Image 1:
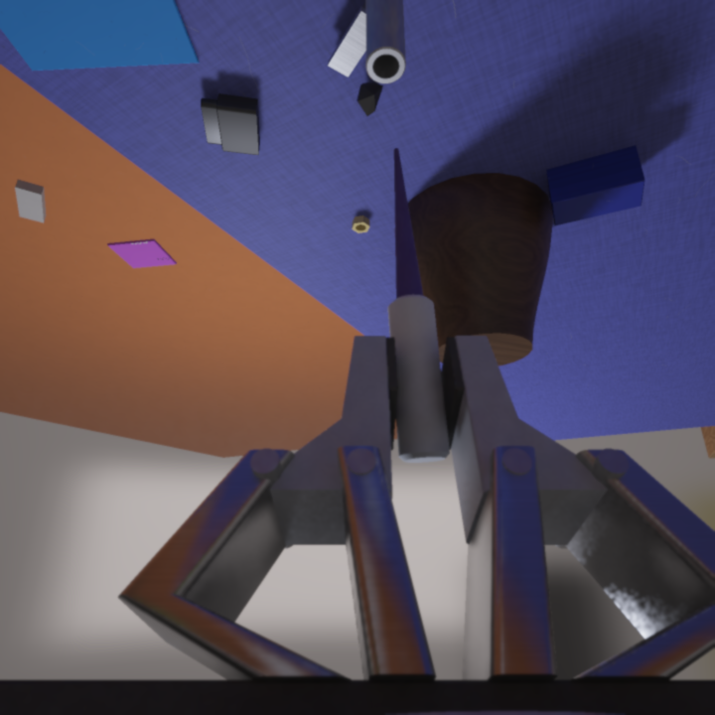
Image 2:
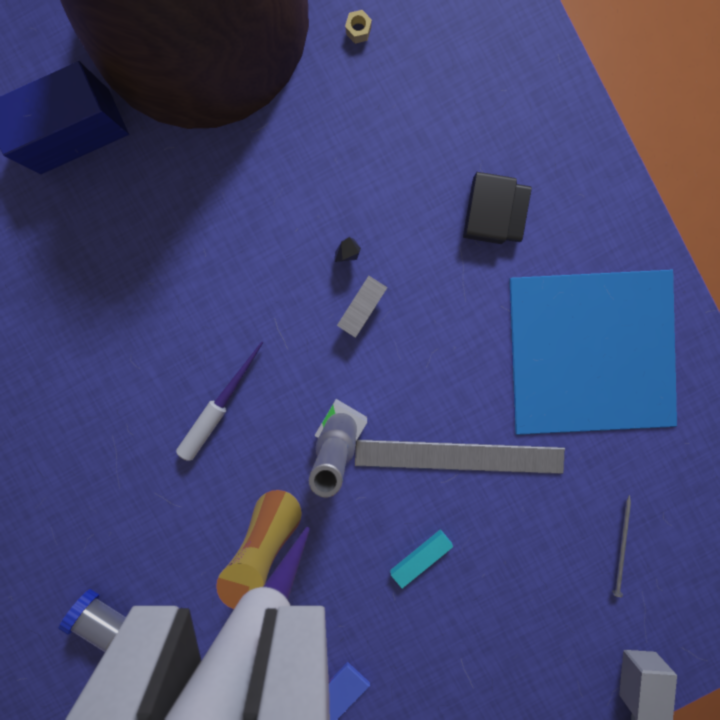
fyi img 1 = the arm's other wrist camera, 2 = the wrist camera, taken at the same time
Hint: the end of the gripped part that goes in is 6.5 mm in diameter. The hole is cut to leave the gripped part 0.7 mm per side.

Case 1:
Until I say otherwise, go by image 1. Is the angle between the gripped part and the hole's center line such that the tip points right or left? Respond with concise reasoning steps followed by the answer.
Tip at (396, 149)
50 mm back along its center line: (412, 328)
If it were straight, that would be at (401, 324)
The difference has a component of 11.0 px right
At about 4.5 px/mm, that's 11.0 / 4.5 = 2.4 mm
Its tail end leans asin(2.4 / 50) = 3° that way, so its tip points left
Answer: Left

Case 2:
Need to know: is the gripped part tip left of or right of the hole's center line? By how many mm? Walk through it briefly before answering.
Tip at (396, 149), hole at (386, 66)
Gap along the axis ≈ 34.4 mm
Pushed straight in, it lands at (393, 56)
Its miss has a component of 7.7 px right
Scale that way ≈ 3.48 px/mm
Offset = 7.7 / 3.48 = 2.2 mm
Answer: 2.2 mm right

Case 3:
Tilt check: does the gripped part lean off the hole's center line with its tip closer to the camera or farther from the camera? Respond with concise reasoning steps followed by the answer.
Tip at (396, 149)
50 mm back along its center line: (412, 328)
If it were straight, that would be at (401, 324)
The difference has a component of 4.1 px farther from the camera
At about 1.88 px/mm, that's 4.1 / 1.88 = 2.2 mm
Its tail end leans asin(2.2 / 50) = 3° that way, so its tip points closer to the camera
Answer: Closer

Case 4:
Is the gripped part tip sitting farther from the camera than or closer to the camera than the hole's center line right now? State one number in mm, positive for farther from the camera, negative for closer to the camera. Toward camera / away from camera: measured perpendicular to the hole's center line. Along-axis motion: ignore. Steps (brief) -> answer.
Image 1: tip at (396, 149), hole at (386, 66)
Image 2: tip at (307, 529), hole at (325, 481)
Let g be the gap along the axis, d the offset away from image 1's camera, and s the offset to the right in image 1
s ≈ 2.2 mm
In image 1 it looks 18.6 mm out along the axis: 0.61 g + 0.79 d - 0.01 s = 18.6
In image 2 it looks 13.7 mm out along the axis: 0.3 g - 0.89 d + 0.34 s = 13.7
Solving: g = 34.4 mm, d = -3.0 mm
Answer: -3.0
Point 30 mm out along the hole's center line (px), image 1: (387, 146)
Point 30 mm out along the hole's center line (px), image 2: (316, 512)
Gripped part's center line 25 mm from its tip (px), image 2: (287, 569)
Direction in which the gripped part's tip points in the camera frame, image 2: [0.05, 0.00, 1.00]
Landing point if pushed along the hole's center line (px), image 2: (319, 490)

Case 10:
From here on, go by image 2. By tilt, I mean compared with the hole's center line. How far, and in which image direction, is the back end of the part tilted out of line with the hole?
4° to the left
